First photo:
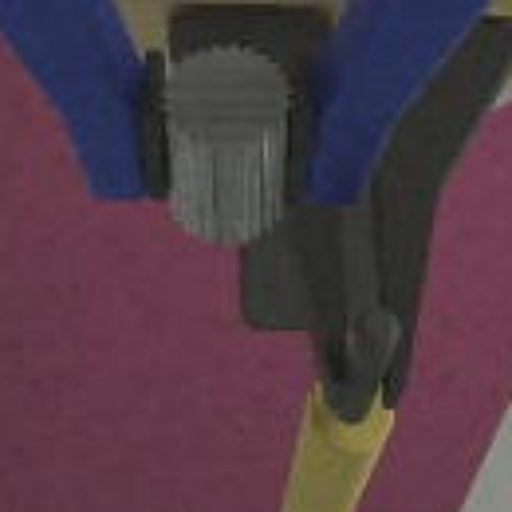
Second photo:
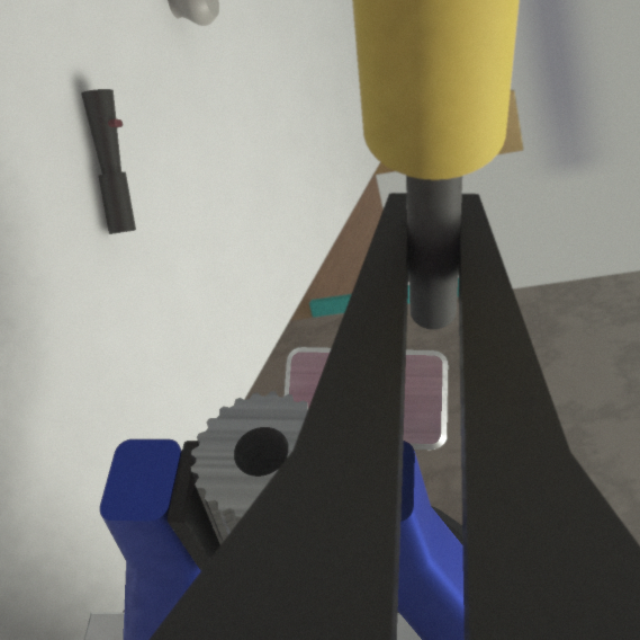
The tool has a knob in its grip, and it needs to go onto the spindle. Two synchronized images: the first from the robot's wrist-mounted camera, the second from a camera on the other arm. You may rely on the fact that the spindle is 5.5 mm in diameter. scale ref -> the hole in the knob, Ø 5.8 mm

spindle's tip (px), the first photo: (378, 325)
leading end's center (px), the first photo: (228, 196)
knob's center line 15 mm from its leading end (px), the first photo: (226, 122)
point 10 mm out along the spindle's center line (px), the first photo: (390, 288)
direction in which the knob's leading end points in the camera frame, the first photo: [0.00, 0.46, 0.89]
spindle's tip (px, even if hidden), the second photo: (433, 315)
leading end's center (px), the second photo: (261, 451)
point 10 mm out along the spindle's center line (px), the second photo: (432, 359)
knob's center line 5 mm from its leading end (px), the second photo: (267, 472)
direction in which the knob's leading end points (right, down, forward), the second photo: [0.04, -0.68, -0.74]
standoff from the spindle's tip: 1.3 mm
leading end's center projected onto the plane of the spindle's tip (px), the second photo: (259, 445)
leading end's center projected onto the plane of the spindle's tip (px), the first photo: (228, 201)

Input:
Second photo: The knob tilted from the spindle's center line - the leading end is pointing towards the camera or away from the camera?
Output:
away

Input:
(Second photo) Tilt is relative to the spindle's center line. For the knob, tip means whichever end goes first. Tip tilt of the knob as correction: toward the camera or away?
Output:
As correction, the tip should be tilted 2.4° toward the camera.

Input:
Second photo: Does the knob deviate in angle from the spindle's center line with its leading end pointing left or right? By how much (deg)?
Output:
right, 1.8°

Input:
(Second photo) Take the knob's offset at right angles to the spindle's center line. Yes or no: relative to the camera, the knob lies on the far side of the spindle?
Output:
No

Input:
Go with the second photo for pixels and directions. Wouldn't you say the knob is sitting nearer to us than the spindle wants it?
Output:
Yes

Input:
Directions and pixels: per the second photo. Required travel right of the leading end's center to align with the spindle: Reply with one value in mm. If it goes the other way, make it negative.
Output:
21.0

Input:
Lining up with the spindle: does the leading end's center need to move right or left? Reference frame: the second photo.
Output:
right

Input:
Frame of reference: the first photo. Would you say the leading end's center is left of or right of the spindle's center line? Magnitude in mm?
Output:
left, 20.4 mm
